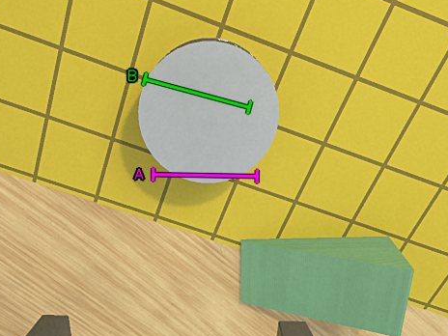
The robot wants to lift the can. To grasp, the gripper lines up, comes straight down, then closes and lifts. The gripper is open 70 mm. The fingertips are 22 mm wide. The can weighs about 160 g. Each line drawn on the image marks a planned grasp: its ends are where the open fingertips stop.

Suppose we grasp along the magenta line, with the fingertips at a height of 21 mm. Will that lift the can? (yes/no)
no
